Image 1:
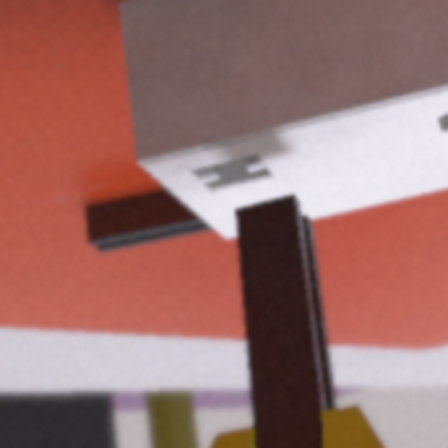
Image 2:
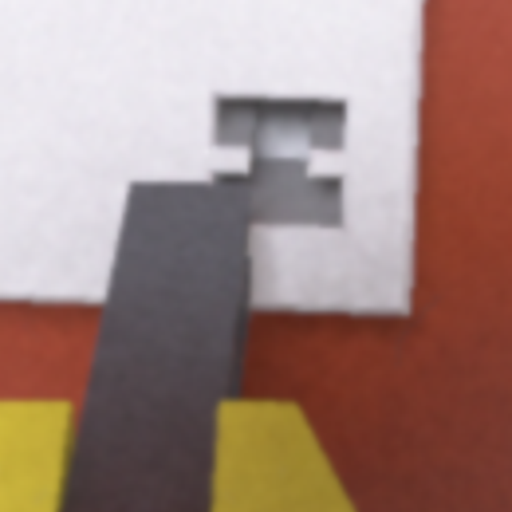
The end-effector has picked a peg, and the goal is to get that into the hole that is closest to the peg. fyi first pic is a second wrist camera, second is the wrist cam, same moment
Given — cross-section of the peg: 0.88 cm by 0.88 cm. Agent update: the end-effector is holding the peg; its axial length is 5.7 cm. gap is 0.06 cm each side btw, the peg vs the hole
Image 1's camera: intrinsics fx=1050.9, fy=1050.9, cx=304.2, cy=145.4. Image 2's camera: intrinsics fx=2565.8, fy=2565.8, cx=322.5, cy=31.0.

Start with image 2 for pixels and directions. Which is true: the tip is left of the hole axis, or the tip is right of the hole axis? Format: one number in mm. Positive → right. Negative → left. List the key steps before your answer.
Tip at (191, 235), hole at (278, 163)
Gap along the axis ≈ 9.0 mm
Pushed straight in, it lands at (198, 206)
Its miss has a component of 79.8 px left
Scale that way ≈ 13.0 px/mm
Offset = 79.8 / 13.0 = 6.1 mm
Answer: -6.1

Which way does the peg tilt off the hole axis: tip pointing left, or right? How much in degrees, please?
1 degree right

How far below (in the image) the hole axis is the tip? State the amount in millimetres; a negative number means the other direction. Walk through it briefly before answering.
Tip at (191, 235), hole at (278, 163)
Gap along the axis ≈ 9.0 mm
Pushed straight in, it lands at (198, 206)
Its miss has a component of 43.7 px down in the image
Scale that way ≈ 12.69 px/mm
Offset = 43.7 / 12.69 = 3.4 mm
Answer: +3.4

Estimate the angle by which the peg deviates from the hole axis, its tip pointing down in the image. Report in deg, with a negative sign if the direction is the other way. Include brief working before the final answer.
Tip at (191, 235)
30 mm back along its center line: (157, 459)
If it were straight, that would be at (160, 355)
The difference has a component of 108.4 px down in the image
At about 15.4 px/mm, that's 108.4 / 15.4 = 7.0 mm
Its rear end leans asin(7.0 / 30) = 13° that way, so its tip points up in the image
Answer: -13

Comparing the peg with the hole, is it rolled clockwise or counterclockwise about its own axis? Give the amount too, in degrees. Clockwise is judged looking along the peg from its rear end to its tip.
2 degrees counterclockwise
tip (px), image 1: (274, 215)
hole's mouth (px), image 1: (232, 174)
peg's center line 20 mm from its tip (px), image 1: (288, 345)
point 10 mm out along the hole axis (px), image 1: (241, 238)
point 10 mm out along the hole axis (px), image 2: (274, 193)
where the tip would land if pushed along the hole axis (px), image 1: (264, 157)
